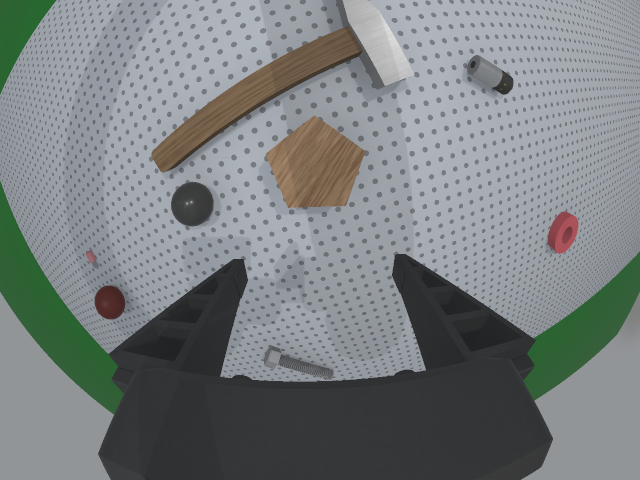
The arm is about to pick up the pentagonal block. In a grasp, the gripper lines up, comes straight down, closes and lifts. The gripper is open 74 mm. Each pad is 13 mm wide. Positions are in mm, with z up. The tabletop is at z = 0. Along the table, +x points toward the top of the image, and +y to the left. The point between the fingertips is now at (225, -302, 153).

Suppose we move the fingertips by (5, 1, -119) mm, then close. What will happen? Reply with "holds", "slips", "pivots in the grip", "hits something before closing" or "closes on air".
holds

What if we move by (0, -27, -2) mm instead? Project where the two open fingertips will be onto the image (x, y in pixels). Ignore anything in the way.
(299, 268) and (439, 261)

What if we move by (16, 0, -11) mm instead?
(246, 232) and (391, 227)

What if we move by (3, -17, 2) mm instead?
(278, 267) and (426, 261)

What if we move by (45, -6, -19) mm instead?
(255, 171) and (403, 168)
